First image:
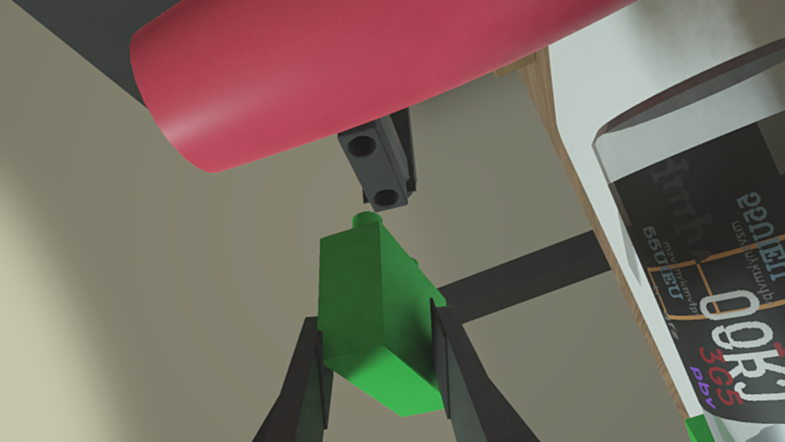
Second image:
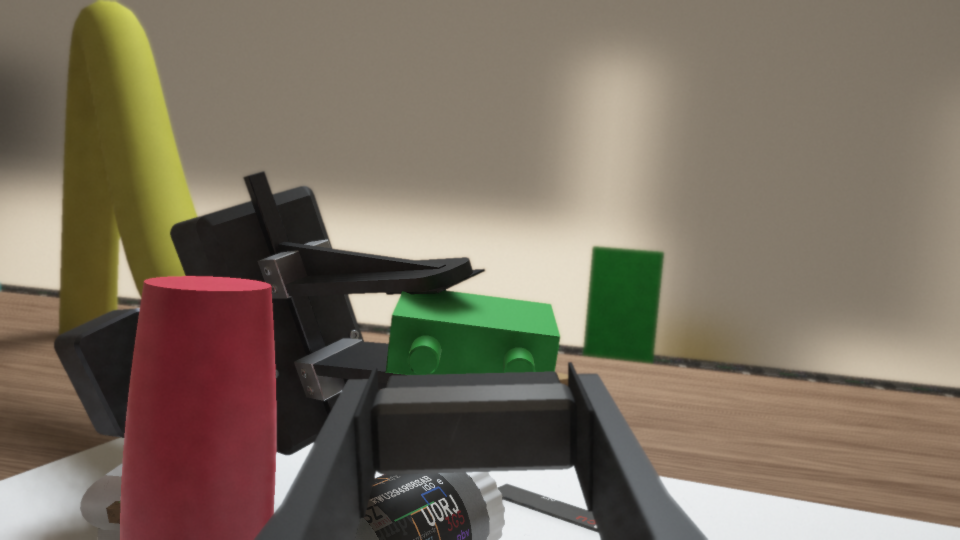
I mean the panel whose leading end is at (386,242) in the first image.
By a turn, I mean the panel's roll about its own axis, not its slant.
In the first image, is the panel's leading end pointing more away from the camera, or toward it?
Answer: away
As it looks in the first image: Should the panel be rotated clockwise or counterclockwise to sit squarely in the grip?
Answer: clockwise
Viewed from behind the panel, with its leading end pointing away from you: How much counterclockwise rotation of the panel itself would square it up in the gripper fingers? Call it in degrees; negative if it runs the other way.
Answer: -24
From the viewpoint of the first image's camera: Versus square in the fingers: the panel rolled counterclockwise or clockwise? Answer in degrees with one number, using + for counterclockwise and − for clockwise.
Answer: 24
